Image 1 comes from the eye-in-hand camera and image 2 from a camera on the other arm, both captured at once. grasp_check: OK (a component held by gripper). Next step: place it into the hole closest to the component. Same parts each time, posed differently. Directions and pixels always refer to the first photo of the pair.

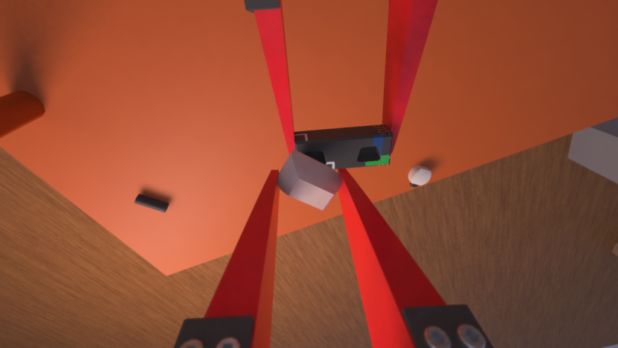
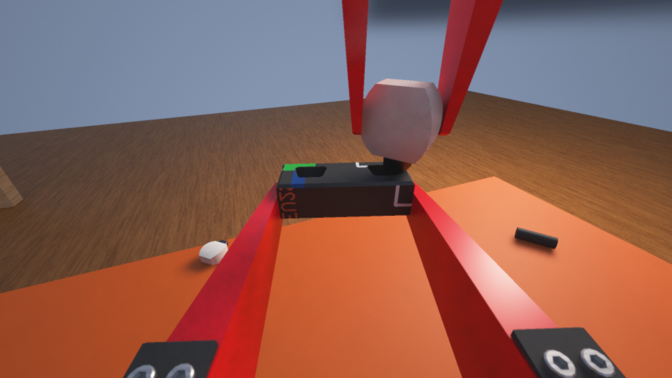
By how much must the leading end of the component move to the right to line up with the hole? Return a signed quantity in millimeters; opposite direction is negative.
6

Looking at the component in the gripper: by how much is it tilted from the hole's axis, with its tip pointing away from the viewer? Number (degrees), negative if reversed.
1

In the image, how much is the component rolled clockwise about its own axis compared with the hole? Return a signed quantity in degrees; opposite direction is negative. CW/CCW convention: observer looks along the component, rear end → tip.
34

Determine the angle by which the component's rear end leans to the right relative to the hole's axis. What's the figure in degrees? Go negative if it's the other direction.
1

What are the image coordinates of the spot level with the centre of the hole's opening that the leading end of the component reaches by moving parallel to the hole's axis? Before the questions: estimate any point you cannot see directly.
(306, 159)

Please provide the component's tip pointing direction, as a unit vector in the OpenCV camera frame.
[-0.07, -0.49, 0.87]

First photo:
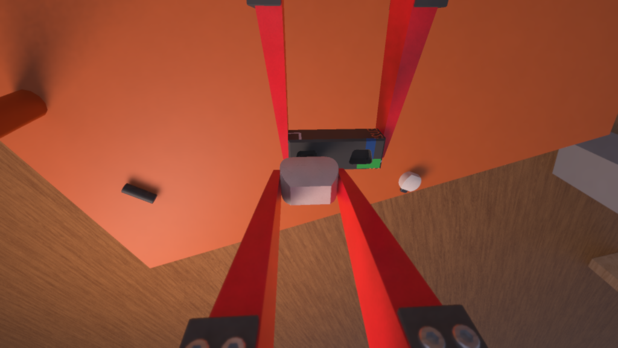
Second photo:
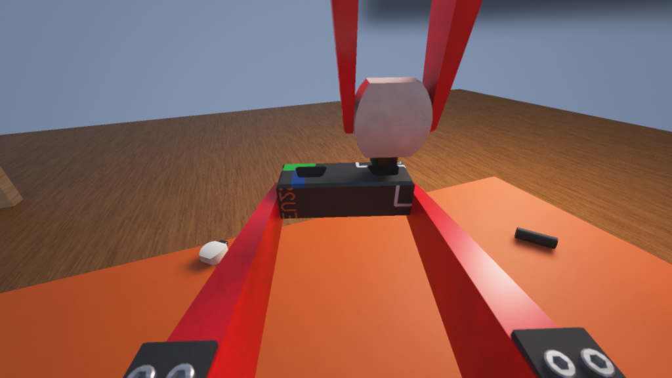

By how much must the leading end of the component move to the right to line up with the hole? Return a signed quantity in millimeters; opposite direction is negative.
0

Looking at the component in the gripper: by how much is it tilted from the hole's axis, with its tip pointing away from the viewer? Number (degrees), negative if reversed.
0

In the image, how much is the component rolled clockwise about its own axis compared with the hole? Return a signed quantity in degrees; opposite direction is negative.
0

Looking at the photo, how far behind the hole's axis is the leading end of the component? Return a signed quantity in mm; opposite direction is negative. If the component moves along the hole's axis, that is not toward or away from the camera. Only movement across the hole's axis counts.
0

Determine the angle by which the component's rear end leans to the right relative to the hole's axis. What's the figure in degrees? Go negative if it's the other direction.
0

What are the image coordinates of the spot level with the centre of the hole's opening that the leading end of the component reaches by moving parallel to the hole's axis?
(306, 158)

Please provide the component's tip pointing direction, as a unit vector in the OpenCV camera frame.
[-0.05, -0.51, 0.86]

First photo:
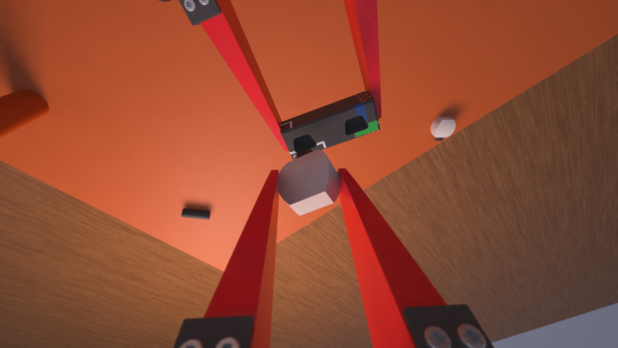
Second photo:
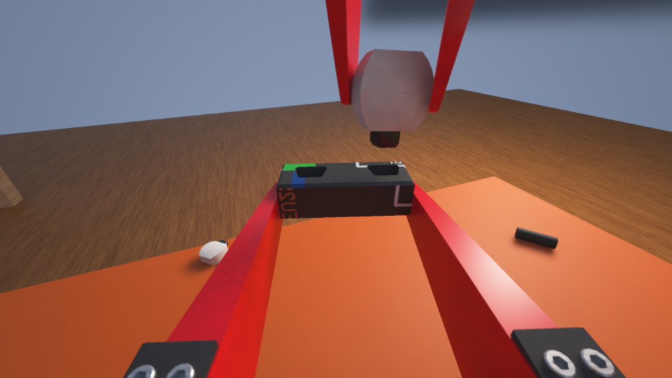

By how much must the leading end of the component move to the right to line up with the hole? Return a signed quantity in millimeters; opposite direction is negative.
-1

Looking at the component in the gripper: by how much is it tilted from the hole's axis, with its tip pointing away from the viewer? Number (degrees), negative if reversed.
-12

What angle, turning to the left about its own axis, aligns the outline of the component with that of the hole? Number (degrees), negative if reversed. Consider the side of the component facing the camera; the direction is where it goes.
-8

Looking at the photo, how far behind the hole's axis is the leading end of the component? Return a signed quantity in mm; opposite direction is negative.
2

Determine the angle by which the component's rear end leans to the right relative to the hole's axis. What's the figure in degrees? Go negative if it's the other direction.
1

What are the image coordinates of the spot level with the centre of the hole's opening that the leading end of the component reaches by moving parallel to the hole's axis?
(304, 145)

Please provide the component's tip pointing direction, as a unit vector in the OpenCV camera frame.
[-0.09, -0.71, 0.70]
